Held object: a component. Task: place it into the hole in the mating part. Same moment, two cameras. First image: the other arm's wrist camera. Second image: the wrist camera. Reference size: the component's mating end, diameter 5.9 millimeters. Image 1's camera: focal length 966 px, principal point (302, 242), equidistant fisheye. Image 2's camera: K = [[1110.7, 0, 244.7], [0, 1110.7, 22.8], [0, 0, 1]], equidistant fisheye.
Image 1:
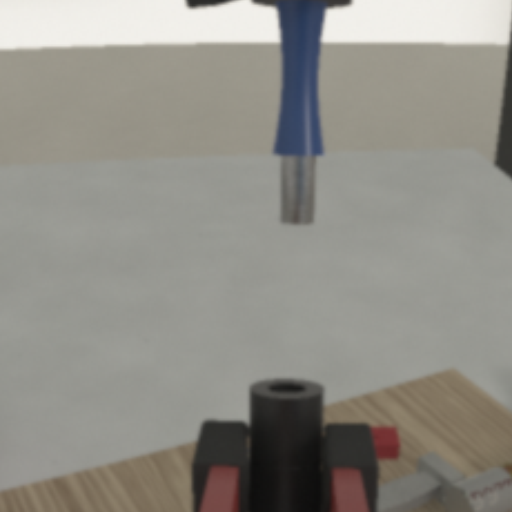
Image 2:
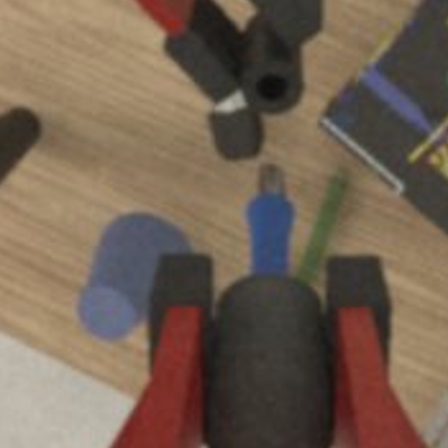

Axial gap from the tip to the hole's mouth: 0.029 m
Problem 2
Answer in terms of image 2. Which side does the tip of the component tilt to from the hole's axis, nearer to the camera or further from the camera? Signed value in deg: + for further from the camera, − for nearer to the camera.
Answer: 0
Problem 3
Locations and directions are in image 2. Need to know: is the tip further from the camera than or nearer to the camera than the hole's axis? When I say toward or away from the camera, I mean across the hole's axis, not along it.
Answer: Further
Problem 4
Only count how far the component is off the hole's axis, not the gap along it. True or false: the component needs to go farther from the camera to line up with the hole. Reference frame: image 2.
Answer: False
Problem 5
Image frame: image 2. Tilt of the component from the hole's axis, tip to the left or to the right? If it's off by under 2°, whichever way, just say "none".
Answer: none
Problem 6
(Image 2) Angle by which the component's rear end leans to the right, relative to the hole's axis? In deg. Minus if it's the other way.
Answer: 0
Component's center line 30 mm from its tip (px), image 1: (300, 48)
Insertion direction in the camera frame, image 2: [0.02, -0.46, 0.89]
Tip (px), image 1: (297, 222)
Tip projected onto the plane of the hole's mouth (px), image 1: (293, 386)
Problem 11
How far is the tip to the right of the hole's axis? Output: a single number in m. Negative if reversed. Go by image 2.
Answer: 0.000
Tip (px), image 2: (270, 175)
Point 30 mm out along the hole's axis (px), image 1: (290, 218)
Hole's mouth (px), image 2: (272, 88)
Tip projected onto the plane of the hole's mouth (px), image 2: (270, 94)
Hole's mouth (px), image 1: (286, 388)
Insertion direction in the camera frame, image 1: [-0.02, 0.99, 0.12]
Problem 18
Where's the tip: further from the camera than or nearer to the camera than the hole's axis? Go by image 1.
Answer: Further
